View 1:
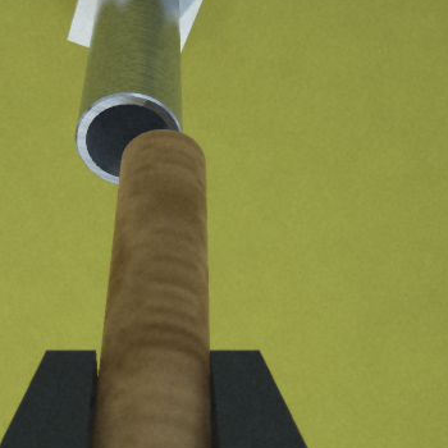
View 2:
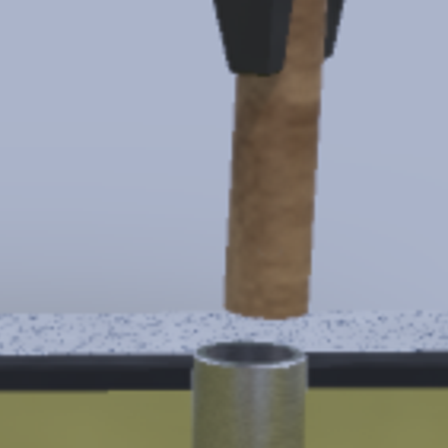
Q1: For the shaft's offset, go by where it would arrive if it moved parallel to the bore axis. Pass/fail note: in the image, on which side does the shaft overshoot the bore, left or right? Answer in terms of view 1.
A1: Right
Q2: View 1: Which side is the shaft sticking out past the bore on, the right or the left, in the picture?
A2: right
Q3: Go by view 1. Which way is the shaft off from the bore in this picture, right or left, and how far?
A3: Right, 6.3 mm
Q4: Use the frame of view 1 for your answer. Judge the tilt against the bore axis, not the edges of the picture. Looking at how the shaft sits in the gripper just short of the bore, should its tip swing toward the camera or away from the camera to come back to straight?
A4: Its tip should swing 2.9° away from the camera.
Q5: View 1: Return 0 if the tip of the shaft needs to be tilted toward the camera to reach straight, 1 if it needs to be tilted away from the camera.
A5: 1
